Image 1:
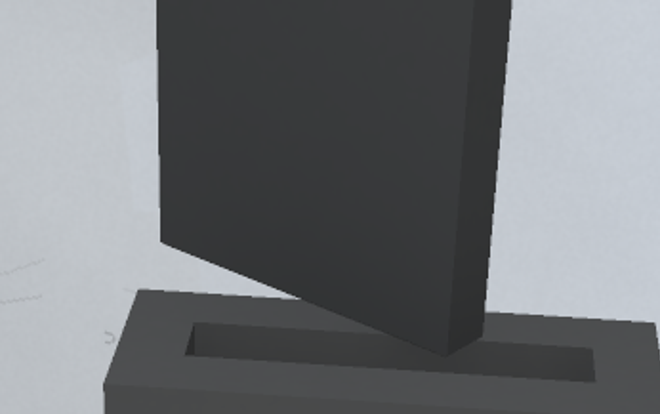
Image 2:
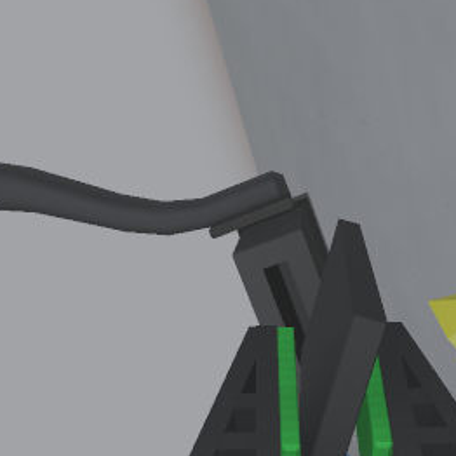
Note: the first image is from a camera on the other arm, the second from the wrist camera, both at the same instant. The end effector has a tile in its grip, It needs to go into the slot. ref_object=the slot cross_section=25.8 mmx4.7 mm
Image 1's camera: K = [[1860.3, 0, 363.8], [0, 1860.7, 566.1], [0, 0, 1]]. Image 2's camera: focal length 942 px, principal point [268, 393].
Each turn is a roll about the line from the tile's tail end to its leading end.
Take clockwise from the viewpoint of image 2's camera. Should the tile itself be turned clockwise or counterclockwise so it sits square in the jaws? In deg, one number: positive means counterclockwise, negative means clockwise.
+16
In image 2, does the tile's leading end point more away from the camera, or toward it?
Away
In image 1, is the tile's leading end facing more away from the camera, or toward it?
Away
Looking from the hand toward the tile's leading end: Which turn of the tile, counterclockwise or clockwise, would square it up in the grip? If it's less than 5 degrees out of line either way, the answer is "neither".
Counterclockwise
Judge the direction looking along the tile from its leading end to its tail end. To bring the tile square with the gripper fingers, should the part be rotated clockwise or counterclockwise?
Clockwise
